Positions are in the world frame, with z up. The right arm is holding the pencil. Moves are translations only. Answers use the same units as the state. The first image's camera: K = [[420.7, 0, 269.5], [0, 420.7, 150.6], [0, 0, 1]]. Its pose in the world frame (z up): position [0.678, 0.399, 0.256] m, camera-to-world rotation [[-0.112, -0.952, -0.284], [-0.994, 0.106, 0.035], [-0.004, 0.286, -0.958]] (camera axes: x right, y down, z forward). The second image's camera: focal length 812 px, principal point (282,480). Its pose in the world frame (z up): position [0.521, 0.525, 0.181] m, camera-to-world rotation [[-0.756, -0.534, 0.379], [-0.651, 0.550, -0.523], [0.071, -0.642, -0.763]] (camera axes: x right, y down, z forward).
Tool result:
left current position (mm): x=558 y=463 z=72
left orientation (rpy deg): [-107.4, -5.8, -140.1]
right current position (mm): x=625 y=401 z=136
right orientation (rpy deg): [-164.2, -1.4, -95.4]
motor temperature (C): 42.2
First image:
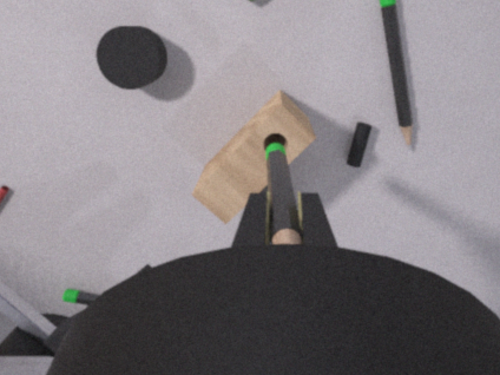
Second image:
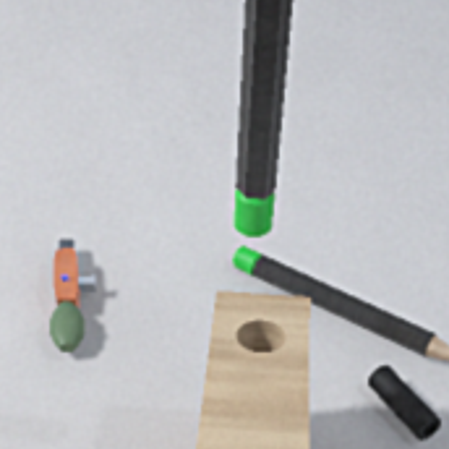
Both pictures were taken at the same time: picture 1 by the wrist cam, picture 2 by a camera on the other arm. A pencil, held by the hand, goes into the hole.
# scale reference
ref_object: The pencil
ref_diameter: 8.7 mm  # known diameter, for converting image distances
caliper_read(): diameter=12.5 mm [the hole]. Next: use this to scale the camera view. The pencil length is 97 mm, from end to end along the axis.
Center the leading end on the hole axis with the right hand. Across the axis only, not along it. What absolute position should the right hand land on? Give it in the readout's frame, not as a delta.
x=620 y=401 z=136
